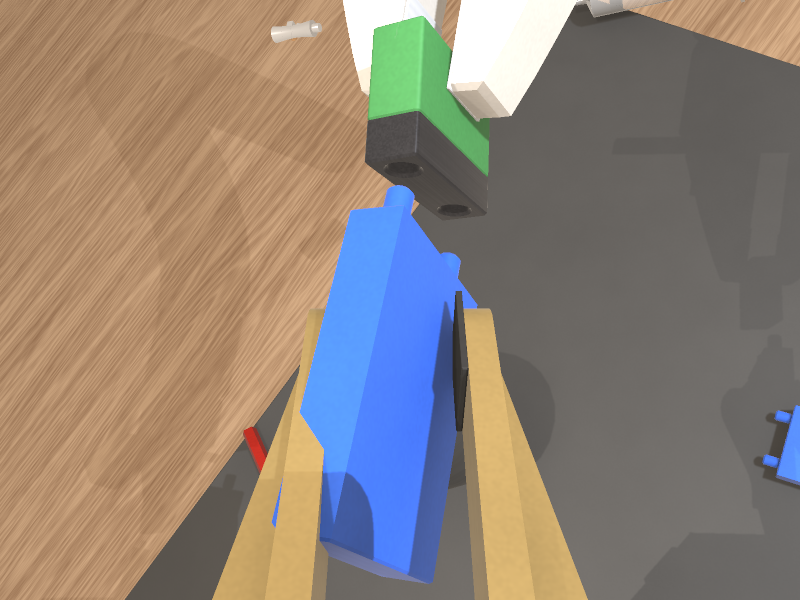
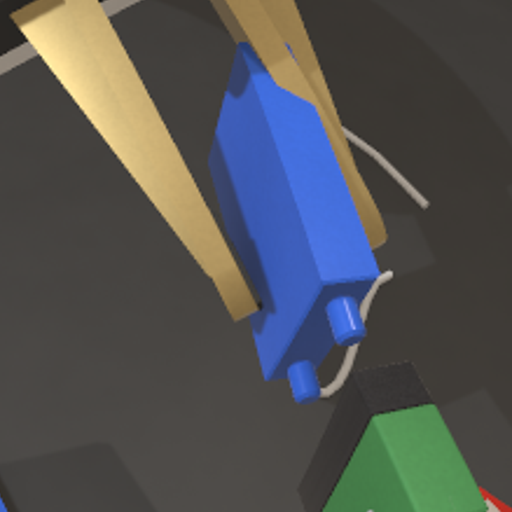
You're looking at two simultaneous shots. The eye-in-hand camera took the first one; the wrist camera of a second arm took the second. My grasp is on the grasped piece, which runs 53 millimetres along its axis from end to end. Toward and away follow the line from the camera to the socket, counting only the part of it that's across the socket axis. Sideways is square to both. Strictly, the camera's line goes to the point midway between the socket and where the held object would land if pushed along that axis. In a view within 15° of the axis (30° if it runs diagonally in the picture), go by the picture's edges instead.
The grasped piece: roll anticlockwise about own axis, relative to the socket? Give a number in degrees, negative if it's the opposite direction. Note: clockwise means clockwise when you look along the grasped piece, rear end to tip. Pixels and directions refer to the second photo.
-2
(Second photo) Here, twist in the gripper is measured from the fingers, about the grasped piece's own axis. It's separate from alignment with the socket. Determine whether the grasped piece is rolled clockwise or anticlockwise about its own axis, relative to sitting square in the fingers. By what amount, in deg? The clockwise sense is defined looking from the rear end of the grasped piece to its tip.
25° anticlockwise
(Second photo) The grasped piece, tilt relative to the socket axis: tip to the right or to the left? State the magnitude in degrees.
8° left
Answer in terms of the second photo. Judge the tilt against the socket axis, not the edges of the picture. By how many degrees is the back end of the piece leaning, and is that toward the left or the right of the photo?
8°, toward the right.
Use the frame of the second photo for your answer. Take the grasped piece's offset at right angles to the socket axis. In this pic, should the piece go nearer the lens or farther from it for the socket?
Farther
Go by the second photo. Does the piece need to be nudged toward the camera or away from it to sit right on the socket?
Away from it
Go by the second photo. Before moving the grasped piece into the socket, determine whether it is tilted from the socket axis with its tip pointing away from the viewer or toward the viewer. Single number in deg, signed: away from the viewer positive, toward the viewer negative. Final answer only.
+12
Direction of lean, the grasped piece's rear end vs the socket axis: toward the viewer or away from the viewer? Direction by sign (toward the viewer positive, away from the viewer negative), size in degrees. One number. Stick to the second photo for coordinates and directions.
+12
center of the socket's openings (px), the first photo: (430, 191)
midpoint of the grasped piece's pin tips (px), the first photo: (426, 226)
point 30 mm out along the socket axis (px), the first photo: (422, 366)
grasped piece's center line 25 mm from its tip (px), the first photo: (397, 368)
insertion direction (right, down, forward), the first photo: [0.05, -0.97, 0.22]
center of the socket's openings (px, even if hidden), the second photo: (350, 430)
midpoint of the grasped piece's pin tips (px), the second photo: (329, 372)
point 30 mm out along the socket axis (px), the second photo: (283, 285)
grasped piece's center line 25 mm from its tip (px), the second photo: (286, 230)
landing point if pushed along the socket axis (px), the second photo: (348, 414)
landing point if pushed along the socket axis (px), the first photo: (428, 181)
